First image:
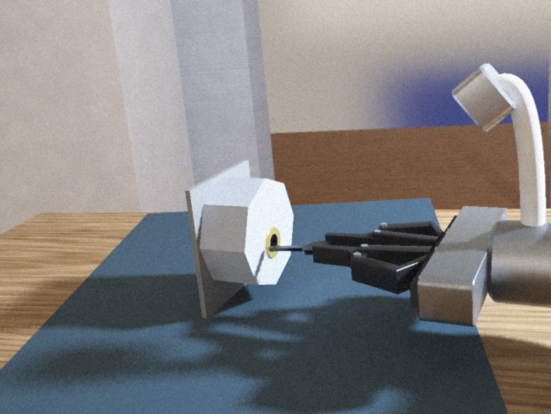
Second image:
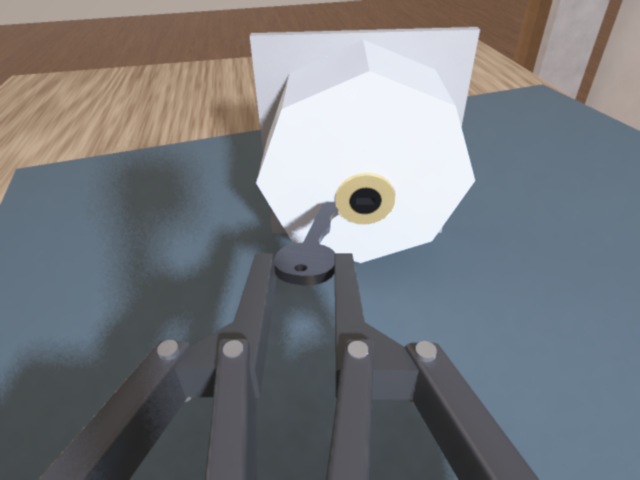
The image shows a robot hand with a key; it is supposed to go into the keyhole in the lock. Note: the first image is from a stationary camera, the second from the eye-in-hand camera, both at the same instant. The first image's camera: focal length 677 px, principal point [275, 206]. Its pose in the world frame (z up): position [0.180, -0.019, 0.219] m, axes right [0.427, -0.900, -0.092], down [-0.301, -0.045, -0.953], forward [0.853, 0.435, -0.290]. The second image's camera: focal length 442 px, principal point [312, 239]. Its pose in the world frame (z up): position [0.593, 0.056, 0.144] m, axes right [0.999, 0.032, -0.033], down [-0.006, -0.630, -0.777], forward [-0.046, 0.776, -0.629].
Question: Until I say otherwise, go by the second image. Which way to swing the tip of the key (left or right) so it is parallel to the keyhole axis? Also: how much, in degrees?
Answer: 11 degrees left
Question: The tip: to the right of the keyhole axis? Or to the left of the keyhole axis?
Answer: left
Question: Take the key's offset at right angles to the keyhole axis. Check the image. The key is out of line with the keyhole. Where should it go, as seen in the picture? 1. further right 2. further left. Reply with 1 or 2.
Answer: 1
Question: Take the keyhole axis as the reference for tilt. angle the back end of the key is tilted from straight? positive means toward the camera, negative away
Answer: +10°
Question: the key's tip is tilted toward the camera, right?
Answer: no
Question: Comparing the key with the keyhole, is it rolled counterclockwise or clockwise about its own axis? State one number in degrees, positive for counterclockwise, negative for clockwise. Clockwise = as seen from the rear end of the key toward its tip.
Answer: 0
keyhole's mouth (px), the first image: [273, 242]
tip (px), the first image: [269, 248]
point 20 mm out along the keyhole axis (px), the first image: [298, 244]
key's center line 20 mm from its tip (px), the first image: [290, 248]
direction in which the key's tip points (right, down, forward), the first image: [-0.77, 0.05, 0.63]
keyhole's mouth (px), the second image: [365, 201]
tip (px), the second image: [332, 204]
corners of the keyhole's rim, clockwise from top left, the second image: [355, 198], [375, 197], [374, 204], [355, 204]
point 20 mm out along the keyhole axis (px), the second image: [368, 232]
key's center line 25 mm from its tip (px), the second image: [318, 234]
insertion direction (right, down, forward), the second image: [0.03, -0.63, 0.78]
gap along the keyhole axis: 0.0022 m
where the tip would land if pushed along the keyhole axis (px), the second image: [332, 201]
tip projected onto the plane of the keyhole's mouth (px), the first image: [266, 248]
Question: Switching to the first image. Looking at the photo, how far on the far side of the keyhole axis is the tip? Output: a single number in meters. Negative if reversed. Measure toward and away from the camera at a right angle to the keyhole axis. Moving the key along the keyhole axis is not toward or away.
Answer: -0.0119
